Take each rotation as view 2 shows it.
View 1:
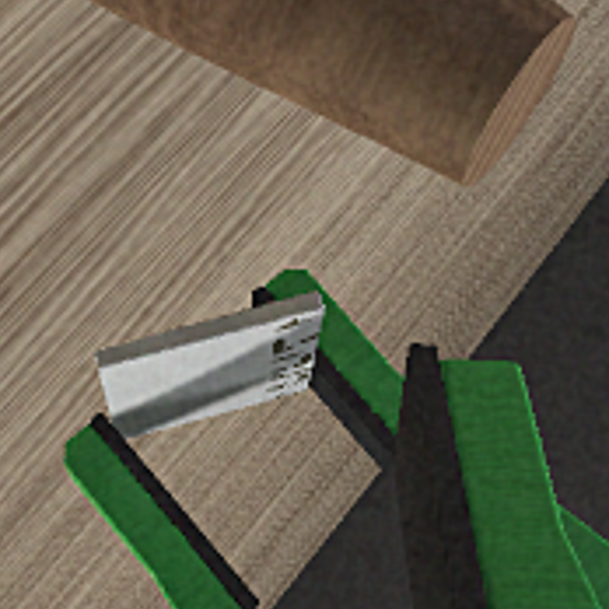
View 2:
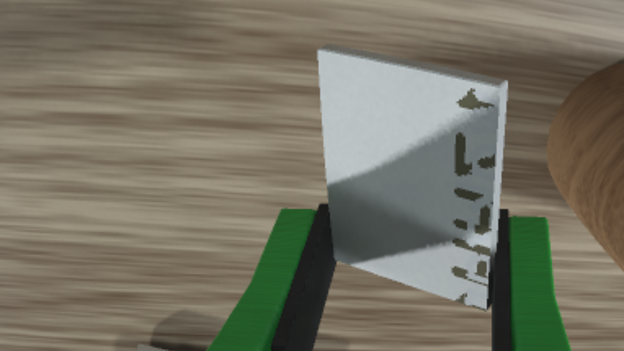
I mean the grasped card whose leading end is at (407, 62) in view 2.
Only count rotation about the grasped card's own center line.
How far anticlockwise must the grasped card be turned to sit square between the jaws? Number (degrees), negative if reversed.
23.6
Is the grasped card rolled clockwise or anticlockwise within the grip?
Clockwise
